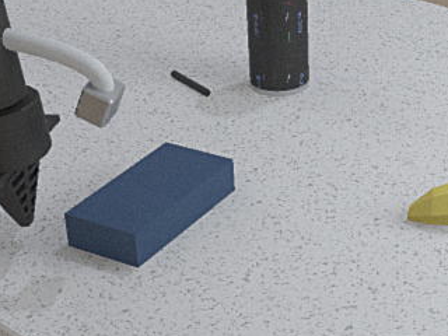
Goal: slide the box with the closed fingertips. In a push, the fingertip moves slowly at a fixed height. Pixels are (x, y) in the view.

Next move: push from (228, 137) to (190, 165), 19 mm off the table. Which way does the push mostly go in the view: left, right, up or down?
left

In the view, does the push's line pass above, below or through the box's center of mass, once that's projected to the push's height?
Through it

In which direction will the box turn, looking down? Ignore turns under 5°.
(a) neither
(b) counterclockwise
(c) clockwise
a
